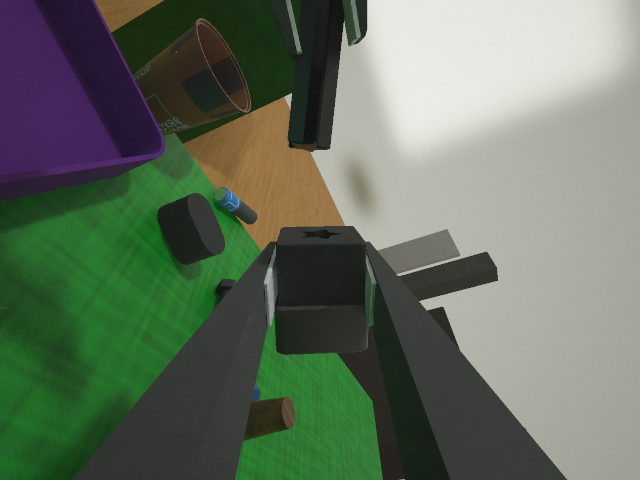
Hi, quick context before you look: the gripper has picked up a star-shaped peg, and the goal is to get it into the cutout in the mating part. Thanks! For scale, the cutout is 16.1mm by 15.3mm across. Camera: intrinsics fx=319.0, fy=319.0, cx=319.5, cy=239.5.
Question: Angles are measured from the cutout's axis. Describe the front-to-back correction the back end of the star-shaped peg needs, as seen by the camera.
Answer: Leaning toward the camera
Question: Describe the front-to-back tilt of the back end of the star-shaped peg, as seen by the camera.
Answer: Leaning away from the camera
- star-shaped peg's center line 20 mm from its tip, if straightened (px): [305, 81]
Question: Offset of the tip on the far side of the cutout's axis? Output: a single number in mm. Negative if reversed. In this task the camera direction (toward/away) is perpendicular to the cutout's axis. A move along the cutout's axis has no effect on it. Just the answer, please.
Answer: -2.5
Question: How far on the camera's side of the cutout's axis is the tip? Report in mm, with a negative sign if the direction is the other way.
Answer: +2.5
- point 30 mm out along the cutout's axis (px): [318, 147]
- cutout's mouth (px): [319, 234]
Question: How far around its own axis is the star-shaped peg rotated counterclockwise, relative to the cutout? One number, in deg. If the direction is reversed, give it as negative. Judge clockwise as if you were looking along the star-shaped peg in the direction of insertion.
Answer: 0
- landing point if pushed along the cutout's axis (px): [308, 235]
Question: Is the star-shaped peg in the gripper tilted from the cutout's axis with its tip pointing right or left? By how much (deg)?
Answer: 7° left
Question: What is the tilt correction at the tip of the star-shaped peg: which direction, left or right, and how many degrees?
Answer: Right, 7°
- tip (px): [306, 147]
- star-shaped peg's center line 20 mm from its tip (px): [313, 86]
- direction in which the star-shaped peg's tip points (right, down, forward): [-0.11, 0.99, 0.05]
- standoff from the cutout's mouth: 30.0 mm
